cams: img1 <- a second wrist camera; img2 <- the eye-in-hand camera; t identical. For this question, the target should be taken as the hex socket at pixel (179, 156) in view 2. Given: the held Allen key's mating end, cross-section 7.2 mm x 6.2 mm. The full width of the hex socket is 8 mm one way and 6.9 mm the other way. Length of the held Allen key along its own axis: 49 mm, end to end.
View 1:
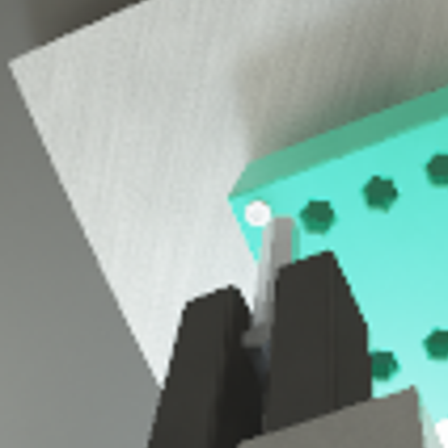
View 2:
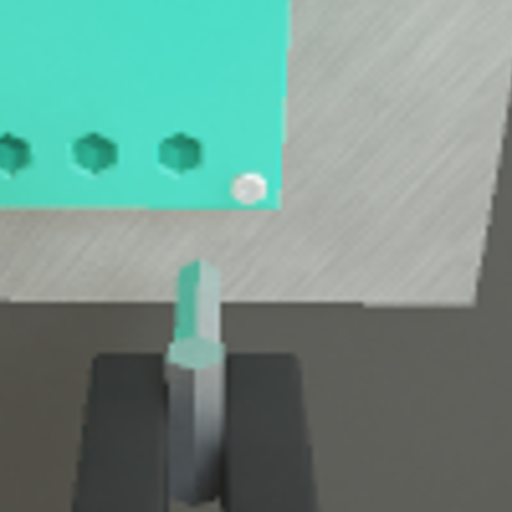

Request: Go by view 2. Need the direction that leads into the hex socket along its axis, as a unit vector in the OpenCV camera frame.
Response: [0.00, -0.62, 0.78]
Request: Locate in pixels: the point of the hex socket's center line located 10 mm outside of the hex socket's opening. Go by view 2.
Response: (178, 188)
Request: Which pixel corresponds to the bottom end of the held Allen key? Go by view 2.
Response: (198, 278)
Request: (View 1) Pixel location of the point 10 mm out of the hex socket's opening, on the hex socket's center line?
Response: (315, 229)
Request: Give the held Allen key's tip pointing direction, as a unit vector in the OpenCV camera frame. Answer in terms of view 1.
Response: [0.00, -0.36, 0.93]
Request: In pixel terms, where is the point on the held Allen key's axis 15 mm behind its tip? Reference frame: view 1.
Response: (279, 263)
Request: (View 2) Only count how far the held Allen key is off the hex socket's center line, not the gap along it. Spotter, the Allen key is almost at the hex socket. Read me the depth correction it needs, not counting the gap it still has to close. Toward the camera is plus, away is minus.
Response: +6 mm
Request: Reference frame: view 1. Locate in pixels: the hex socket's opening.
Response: (318, 216)
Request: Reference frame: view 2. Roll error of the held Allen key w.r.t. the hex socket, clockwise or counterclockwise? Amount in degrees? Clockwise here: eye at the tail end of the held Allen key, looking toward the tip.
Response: Unclear from this view: probably between 25.0° clockwise and 6.0° counterclockwise. I'd look again from closer, or from another side.
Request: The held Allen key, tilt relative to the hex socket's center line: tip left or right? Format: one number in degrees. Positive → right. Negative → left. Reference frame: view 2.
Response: 0.6
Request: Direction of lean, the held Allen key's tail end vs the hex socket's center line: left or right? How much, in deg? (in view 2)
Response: left, 0.6°
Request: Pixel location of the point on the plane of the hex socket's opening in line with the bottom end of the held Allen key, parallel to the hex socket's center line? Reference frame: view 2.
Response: (198, 187)
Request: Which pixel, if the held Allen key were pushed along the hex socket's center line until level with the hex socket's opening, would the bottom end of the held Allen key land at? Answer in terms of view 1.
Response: (293, 196)
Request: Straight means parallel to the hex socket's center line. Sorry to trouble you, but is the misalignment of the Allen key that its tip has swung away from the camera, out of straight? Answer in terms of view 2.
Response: Yes
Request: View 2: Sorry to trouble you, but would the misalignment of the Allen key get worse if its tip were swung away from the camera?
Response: Yes
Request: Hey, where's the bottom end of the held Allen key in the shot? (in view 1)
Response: (282, 229)
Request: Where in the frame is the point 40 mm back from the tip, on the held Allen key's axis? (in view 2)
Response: (195, 436)
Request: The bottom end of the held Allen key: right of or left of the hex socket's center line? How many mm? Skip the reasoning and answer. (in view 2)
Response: right, 3 mm
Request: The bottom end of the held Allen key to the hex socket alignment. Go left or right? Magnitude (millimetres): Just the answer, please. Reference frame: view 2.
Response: left, 3 mm
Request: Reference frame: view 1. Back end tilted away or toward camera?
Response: away
